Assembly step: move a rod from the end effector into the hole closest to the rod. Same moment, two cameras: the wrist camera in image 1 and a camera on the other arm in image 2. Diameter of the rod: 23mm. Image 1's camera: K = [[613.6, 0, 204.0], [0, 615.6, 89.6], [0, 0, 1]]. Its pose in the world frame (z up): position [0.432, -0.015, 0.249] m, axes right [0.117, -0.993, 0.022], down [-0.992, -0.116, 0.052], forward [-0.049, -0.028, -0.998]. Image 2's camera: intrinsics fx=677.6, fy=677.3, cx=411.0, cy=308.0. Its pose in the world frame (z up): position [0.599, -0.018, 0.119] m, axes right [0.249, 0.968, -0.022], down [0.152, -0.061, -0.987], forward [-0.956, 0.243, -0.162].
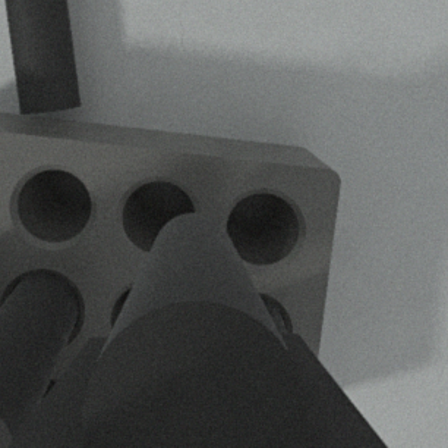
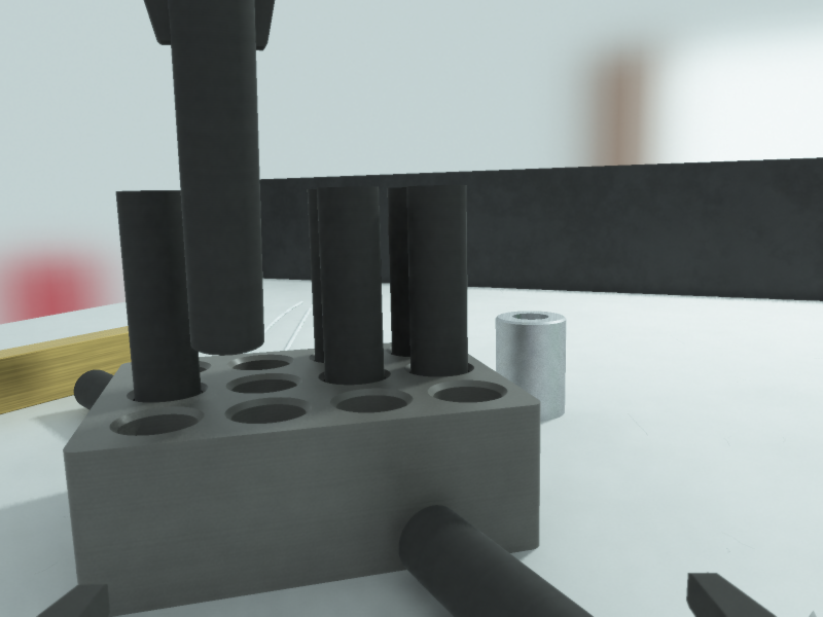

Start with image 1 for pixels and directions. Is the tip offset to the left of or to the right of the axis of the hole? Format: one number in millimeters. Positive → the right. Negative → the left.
11.4
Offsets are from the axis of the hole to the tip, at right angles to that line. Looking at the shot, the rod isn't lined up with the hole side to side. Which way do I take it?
Left
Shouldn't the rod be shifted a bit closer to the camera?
Yes
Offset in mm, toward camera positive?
-2.9 mm
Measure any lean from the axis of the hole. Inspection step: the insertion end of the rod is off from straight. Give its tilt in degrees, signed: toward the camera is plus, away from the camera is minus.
-9.8°
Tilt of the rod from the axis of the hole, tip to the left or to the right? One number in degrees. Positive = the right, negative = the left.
1.0
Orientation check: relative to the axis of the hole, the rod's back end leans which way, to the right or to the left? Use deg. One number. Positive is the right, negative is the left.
-1.0
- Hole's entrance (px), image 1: [158, 219]
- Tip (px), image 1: [193, 253]
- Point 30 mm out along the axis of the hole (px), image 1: [153, 247]
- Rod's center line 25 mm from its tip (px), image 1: [193, 268]
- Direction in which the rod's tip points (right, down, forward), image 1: [-0.02, 0.12, 0.99]
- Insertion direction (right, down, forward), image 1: [-0.02, -0.05, 1.00]
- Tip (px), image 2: [228, 341]
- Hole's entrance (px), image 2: [268, 409]
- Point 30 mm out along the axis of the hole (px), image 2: [263, 319]
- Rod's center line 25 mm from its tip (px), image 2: [224, 266]
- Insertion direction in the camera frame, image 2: [0.02, 0.99, 0.16]
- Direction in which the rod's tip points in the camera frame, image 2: [-0.04, 0.95, 0.32]
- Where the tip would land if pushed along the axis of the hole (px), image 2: [232, 410]
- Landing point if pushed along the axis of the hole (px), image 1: [192, 231]
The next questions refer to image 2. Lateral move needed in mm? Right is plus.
11.5 mm
